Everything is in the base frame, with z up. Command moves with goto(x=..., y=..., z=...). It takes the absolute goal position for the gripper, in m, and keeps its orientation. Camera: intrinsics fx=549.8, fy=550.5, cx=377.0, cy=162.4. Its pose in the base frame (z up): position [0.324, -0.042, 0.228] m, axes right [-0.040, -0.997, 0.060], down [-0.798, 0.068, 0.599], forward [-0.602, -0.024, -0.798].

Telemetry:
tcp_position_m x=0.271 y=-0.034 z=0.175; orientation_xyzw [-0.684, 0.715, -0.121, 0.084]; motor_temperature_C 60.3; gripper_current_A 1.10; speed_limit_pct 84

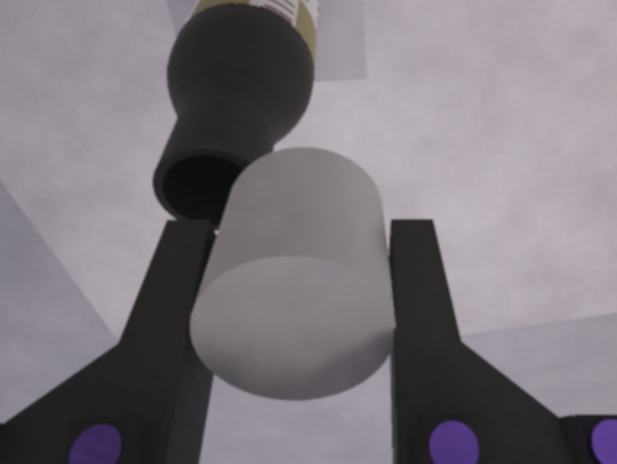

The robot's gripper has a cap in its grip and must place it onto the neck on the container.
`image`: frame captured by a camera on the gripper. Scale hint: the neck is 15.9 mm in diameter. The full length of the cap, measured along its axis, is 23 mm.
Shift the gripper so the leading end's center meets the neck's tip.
goto(x=0.275, y=-0.021, z=0.174)

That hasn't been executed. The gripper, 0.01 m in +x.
goto(x=0.281, y=-0.034, z=0.175)
